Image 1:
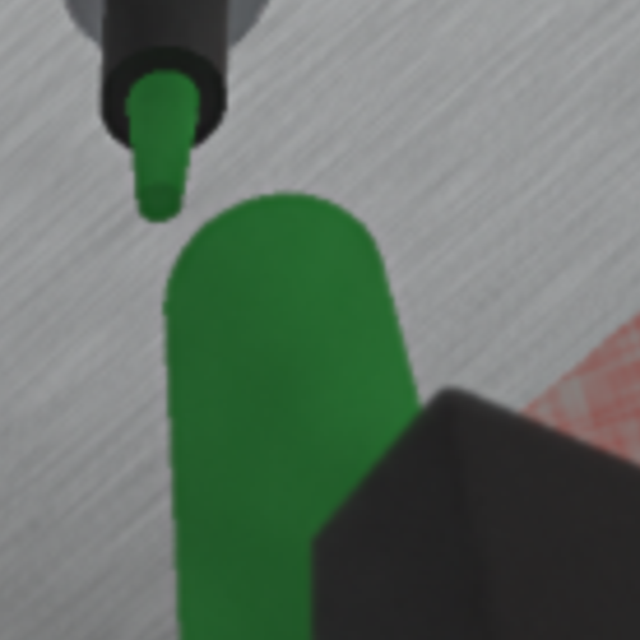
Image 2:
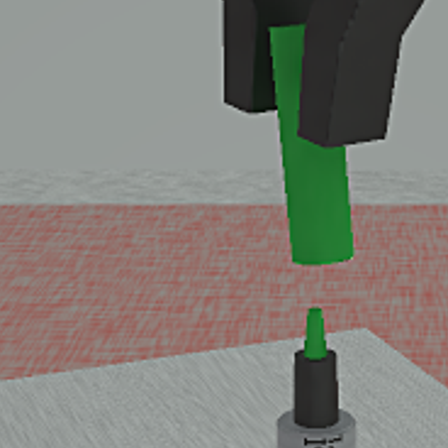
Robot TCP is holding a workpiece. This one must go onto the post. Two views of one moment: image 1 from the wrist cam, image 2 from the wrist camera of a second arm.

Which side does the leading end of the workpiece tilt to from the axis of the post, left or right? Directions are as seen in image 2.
right
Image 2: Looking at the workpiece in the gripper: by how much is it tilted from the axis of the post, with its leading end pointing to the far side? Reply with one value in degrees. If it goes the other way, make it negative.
-5
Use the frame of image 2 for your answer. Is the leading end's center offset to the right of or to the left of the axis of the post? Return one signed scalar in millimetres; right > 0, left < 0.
1.7
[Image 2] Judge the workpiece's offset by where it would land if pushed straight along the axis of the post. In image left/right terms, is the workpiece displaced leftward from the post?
No
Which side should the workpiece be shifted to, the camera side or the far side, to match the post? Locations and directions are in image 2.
The camera side, 6.3 mm.
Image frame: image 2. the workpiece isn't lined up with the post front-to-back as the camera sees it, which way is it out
back, away from the camera
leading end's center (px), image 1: [275, 293]
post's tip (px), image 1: [159, 203]
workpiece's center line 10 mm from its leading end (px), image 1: [297, 435]
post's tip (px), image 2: [314, 309]
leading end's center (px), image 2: [323, 259]
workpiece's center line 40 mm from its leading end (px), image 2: [303, 46]
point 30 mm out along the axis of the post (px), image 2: [313, 153]
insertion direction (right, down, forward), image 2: [0.01, 0.93, 0.37]
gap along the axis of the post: 8.2 mm
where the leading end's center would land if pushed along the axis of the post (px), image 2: [323, 299]
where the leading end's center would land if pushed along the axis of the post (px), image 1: [269, 186]
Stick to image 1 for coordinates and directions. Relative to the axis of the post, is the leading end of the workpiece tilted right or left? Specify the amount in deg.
left, 3°
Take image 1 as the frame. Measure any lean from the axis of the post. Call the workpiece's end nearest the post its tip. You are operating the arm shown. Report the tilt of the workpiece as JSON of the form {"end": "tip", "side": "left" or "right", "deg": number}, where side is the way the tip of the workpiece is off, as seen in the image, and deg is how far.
{"end": "tip", "side": "left", "deg": 3}
